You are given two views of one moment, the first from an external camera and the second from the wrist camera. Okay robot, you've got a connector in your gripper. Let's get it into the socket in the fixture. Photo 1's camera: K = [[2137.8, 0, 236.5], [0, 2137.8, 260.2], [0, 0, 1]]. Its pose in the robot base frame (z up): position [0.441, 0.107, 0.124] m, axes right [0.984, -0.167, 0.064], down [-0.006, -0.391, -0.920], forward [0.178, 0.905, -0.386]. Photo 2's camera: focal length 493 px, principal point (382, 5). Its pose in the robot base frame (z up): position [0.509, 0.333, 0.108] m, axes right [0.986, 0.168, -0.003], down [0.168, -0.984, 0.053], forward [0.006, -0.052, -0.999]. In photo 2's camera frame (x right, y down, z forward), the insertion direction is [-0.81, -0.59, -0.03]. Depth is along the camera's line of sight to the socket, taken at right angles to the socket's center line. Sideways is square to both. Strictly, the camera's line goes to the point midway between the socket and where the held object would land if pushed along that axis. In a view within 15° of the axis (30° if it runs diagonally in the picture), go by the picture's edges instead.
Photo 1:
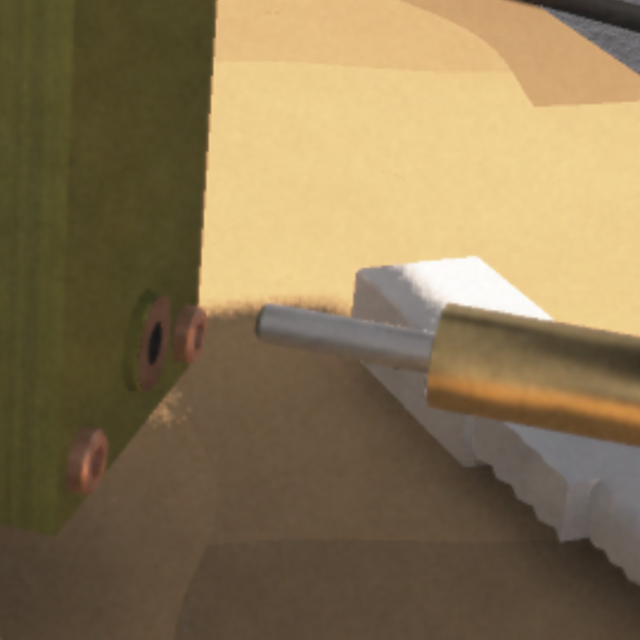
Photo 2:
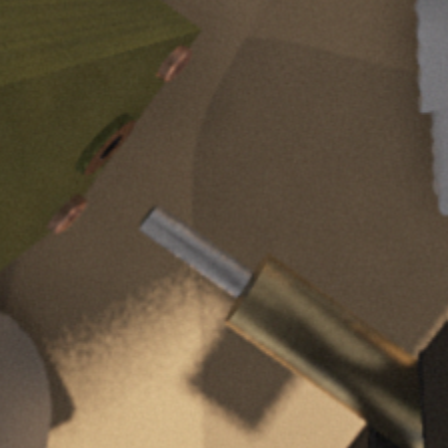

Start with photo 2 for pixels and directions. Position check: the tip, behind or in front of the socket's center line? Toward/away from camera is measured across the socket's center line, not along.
In front
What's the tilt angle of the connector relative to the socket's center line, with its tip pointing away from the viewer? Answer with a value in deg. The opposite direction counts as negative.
0
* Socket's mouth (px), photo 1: (154, 343)
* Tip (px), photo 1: (259, 321)
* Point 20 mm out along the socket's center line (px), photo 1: (346, 379)
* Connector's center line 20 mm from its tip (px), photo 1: (460, 358)
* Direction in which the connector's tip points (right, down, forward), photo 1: [-0.95, -0.17, 0.25]
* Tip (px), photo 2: (146, 214)
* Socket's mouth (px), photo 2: (111, 147)
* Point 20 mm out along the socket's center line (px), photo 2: (216, 222)
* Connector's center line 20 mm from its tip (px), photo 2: (258, 294)
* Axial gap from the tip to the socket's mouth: 11.2 mm
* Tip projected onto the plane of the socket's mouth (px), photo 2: (83, 169)
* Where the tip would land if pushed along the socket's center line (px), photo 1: (151, 301)
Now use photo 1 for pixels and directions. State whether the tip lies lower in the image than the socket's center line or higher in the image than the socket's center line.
Higher
